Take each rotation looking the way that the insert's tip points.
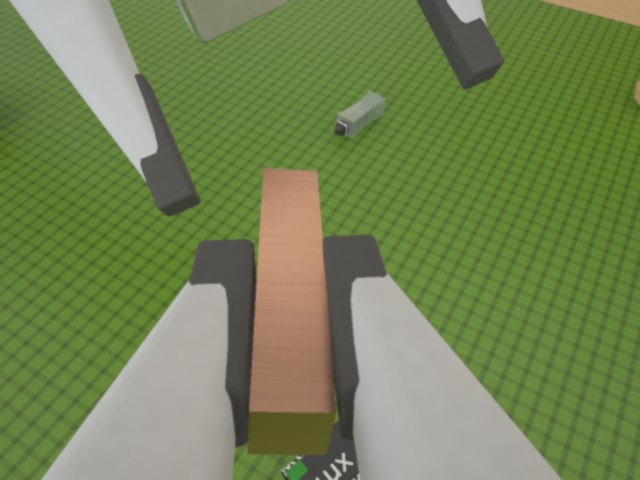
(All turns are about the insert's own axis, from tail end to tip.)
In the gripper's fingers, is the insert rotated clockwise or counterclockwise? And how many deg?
6° clockwise
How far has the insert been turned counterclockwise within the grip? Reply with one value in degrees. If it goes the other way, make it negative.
-6
